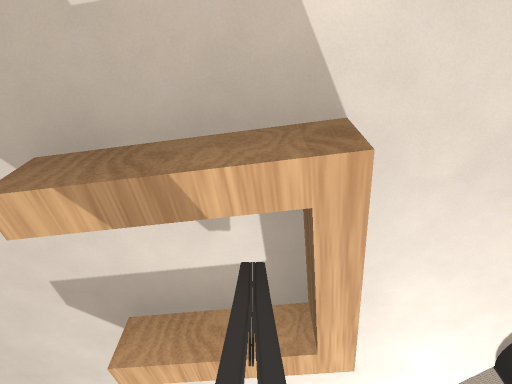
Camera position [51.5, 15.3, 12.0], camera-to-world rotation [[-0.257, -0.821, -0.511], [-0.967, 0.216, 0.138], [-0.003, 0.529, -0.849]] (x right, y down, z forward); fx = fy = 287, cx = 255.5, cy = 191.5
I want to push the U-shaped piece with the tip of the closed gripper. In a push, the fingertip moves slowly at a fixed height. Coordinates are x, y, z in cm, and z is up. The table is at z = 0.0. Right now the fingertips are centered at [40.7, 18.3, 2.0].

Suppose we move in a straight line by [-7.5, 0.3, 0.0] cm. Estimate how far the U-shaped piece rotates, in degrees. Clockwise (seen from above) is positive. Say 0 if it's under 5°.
0

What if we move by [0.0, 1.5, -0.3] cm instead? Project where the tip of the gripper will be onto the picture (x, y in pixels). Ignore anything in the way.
[225, 277]

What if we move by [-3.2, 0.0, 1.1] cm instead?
[268, 334]
